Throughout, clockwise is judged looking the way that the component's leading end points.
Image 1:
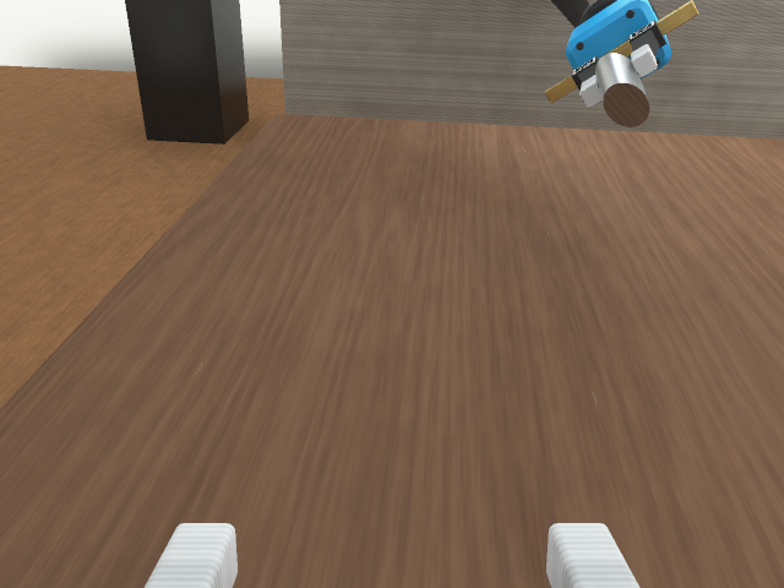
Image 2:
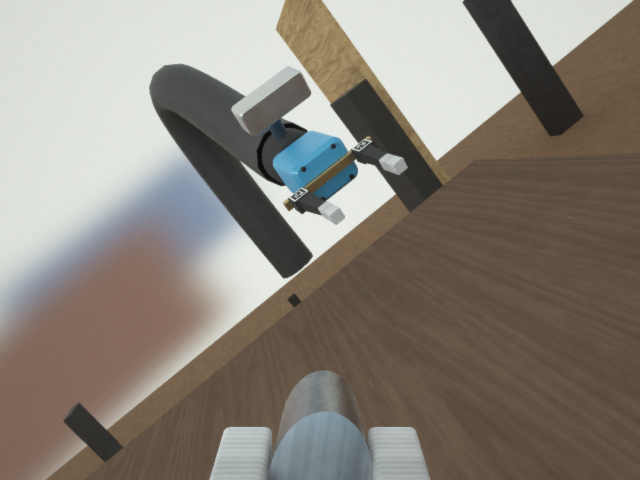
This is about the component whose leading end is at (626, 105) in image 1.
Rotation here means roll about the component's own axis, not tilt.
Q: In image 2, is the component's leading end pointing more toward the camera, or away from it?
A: Away

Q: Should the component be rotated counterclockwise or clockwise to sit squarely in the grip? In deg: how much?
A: Counterclockwise, 8°
